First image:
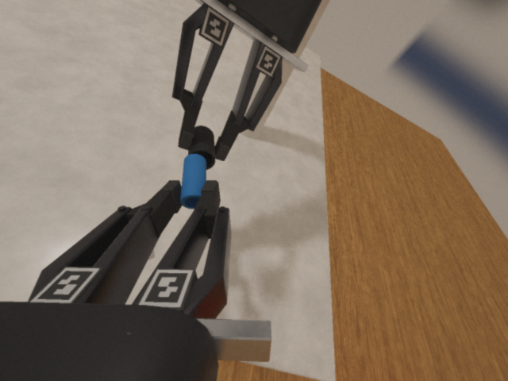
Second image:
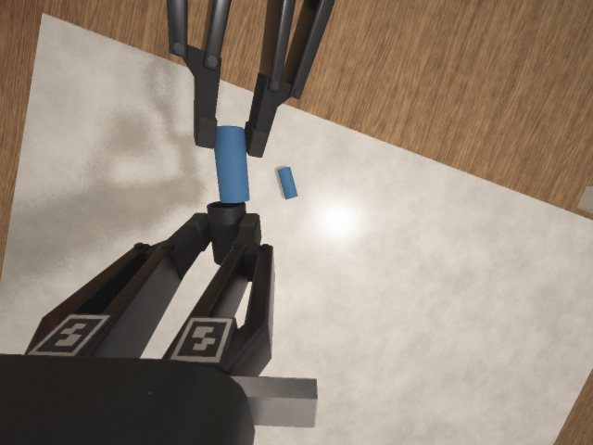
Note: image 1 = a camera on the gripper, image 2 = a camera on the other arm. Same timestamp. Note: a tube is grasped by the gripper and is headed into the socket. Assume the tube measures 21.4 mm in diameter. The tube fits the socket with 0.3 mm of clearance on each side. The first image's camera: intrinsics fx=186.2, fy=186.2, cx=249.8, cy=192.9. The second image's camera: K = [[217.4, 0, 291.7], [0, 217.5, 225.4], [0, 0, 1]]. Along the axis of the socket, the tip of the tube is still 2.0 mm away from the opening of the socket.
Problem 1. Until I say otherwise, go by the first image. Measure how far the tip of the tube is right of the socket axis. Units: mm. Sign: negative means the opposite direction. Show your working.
Tip at (195, 162), socket at (201, 160)
Gap along the axis ≈ 2.0 mm
Pushed straight in, it lands at (195, 160)
Its miss has a component of 6.5 px left
Scale that way ≈ 1.03 px/mm
Offset = 6.5 / 1.03 = 6.3 mm
Final answer: -6.3

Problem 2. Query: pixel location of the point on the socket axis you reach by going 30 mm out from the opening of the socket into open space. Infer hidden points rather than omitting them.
(201, 182)

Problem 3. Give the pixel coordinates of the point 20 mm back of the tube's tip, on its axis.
(194, 177)

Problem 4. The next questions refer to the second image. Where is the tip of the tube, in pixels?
(235, 200)

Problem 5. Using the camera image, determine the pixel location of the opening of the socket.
(226, 204)

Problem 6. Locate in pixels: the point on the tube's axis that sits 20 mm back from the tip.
(232, 172)

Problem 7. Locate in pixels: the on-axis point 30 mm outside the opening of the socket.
(222, 161)

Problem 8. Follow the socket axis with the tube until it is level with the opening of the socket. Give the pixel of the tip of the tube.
(235, 203)
